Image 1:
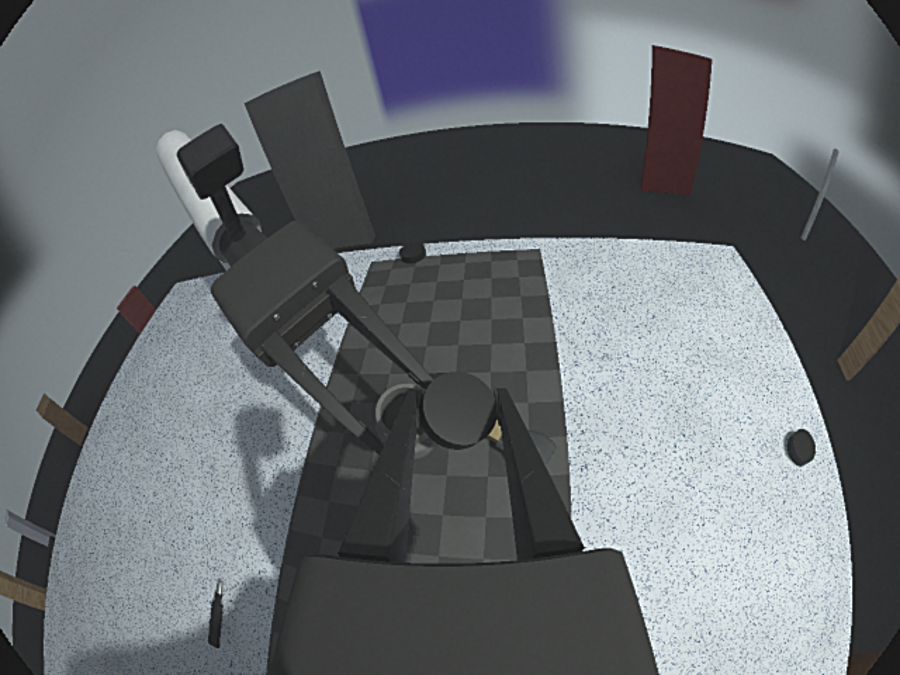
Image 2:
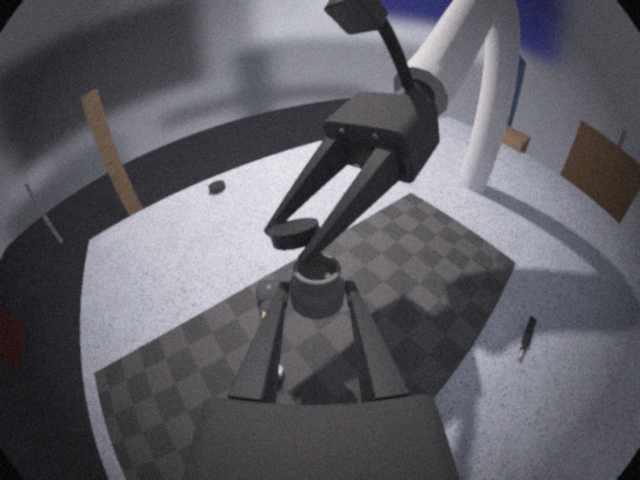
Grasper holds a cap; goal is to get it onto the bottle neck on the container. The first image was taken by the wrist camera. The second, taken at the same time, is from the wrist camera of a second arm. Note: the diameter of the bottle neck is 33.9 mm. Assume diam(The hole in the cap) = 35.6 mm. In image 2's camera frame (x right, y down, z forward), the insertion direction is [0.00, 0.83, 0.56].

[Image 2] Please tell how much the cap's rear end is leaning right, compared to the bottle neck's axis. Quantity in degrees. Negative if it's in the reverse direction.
-10.2
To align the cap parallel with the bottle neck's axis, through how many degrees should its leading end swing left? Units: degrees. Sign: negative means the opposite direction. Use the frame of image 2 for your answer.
10.2
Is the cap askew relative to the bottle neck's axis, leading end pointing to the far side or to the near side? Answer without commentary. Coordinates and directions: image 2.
near side
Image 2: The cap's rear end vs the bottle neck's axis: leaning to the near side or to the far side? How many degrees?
far side, 13.7°
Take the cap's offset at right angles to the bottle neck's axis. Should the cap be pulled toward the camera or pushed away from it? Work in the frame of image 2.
pulled
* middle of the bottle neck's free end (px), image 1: (404, 410)
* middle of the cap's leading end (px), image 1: (455, 414)
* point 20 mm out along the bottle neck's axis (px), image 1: (398, 397)
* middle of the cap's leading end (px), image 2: (296, 239)
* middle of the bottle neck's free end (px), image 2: (316, 266)
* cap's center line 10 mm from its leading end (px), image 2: (293, 227)
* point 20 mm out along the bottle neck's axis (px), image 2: (316, 243)
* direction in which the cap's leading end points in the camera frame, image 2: [0.19, 0.92, 0.35]
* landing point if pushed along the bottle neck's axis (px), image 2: (297, 247)
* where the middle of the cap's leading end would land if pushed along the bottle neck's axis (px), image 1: (455, 418)
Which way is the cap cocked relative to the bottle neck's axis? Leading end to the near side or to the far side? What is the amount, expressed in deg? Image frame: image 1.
far side, 5.0°
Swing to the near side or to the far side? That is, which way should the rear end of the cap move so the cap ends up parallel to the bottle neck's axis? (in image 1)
far side
